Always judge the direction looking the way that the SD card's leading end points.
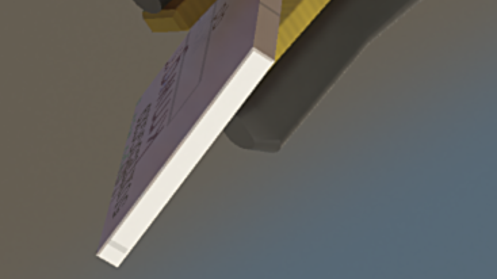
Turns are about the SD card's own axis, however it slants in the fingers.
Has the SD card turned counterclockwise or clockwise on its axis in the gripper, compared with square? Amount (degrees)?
26° clockwise
